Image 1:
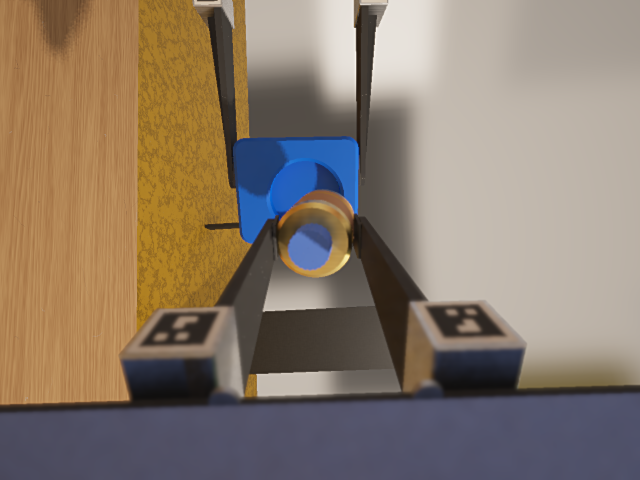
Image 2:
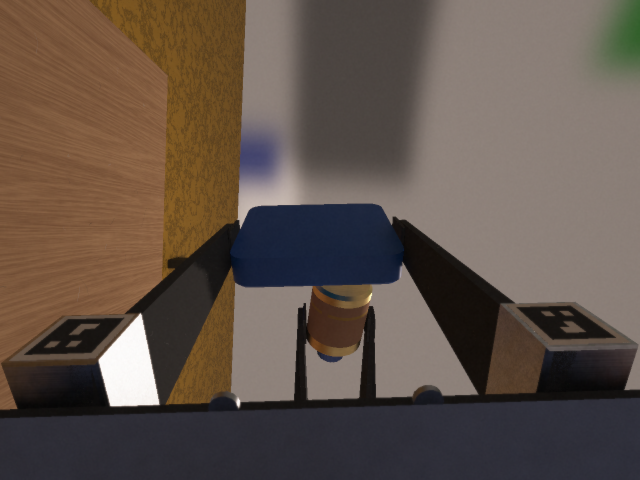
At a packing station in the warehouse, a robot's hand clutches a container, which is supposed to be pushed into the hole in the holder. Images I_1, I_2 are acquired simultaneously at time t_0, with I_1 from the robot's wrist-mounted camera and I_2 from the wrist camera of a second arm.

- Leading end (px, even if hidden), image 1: x=323, y=219
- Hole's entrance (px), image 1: x=305, y=197
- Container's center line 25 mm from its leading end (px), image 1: x=318, y=231
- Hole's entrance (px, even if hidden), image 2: x=326, y=250
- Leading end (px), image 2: x=343, y=281
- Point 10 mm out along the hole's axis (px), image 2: x=326, y=266
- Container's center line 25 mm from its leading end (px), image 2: x=337, y=314
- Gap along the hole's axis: 25.7 mm
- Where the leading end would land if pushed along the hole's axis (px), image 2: x=344, y=242
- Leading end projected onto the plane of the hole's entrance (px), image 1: x=322, y=211
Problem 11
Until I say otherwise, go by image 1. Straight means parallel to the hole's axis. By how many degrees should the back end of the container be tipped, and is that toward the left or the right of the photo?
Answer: 8.3°, toward the right.
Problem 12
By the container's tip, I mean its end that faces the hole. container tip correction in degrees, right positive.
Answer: -8.3
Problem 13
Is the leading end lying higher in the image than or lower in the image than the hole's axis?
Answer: Lower
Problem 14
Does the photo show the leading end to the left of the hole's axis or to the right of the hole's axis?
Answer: Right
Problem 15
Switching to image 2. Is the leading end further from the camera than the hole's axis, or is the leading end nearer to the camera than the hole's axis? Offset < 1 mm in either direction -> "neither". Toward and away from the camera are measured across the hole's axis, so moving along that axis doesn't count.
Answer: Further
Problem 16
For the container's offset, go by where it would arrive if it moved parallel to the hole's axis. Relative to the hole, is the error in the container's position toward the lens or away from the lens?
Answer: Away from the lens
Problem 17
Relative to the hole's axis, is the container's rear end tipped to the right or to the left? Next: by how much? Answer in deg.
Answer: Left, 8.3°
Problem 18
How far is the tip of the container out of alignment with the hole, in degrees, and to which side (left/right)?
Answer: 8.3 degrees, right
